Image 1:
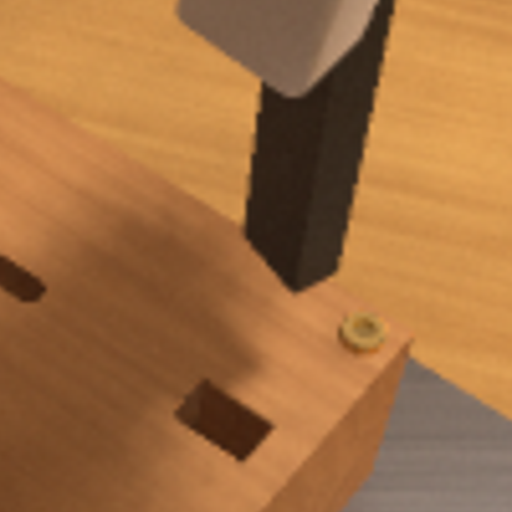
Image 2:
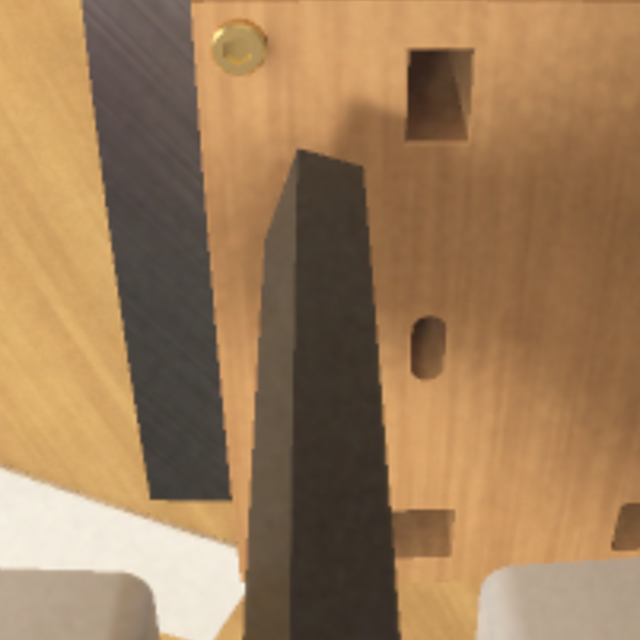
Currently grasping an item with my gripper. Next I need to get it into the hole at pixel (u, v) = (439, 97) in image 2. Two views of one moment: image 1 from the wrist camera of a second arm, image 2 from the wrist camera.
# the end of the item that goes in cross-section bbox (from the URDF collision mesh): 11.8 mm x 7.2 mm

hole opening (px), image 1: [222, 419]
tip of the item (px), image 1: [289, 253]
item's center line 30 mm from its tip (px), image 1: [314, 105]
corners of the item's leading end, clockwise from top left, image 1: [242, 235], [285, 212], [338, 272], [294, 296]
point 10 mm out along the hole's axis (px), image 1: [228, 381]
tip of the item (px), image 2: [313, 203]
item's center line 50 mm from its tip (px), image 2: [315, 573]
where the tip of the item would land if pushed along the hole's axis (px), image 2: [316, 112]
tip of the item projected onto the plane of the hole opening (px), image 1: [273, 343]
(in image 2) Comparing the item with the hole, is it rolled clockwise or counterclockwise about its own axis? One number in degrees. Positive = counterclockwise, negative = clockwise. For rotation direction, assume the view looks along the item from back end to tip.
-19
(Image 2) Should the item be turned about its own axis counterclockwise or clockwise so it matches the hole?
counterclockwise
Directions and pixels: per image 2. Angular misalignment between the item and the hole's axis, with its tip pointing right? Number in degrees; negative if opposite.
-1
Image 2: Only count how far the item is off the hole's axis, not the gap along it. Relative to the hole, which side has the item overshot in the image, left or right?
Left
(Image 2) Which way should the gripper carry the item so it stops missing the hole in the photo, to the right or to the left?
It should carry it to the right.
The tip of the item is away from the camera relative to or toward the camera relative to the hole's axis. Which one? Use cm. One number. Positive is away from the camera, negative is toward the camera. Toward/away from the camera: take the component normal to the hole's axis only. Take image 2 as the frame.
0.09
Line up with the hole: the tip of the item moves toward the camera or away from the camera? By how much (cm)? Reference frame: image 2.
toward, 0.09 cm
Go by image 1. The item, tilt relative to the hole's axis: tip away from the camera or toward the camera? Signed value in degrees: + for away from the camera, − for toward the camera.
1
